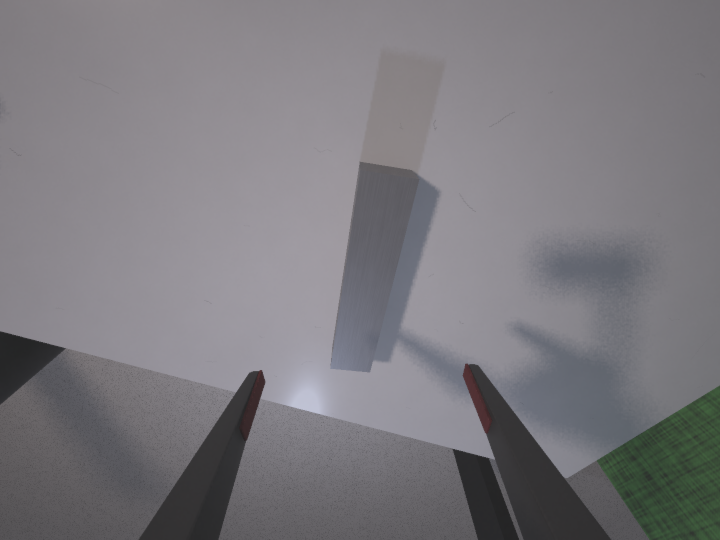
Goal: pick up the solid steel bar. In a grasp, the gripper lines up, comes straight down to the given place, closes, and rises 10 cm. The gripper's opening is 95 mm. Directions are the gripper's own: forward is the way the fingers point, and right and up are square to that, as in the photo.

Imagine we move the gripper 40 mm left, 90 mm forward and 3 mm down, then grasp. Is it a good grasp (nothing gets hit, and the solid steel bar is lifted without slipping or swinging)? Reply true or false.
false

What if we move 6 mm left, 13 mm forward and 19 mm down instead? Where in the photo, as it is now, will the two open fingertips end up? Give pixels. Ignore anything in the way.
[266, 380] and [439, 375]

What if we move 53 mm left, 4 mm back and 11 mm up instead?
[137, 369] and [350, 362]
